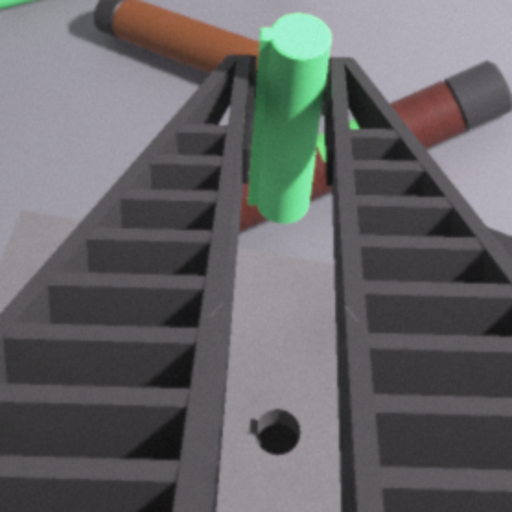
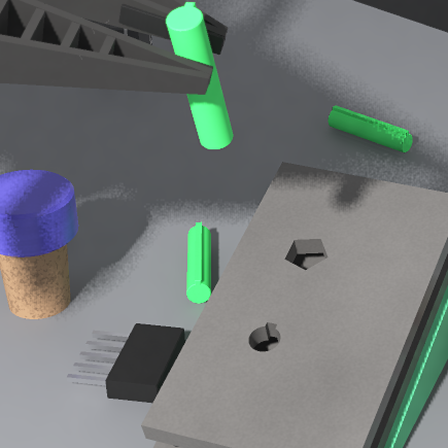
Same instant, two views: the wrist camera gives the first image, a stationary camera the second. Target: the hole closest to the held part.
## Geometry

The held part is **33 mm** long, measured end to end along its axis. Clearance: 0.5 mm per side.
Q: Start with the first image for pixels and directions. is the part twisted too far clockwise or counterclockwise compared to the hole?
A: counterclockwise
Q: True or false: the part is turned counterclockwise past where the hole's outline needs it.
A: True
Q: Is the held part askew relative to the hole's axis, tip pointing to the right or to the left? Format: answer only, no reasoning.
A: Left
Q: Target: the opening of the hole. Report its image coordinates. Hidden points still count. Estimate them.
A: [277, 431]
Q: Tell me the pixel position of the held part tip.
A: [282, 202]
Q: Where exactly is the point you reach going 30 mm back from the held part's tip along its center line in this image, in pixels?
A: [298, 54]
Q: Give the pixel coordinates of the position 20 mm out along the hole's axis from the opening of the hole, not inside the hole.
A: [278, 377]
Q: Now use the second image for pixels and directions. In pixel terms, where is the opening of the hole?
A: [264, 338]
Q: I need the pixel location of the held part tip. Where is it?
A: [216, 138]
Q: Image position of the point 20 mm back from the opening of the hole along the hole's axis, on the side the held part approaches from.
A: [252, 287]
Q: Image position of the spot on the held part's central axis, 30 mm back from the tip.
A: [187, 31]
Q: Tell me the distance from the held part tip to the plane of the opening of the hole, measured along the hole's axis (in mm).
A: 69.4 mm
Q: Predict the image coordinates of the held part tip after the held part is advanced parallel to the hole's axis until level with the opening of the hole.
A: [264, 338]
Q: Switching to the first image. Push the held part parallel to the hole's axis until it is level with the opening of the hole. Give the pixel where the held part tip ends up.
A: [277, 432]
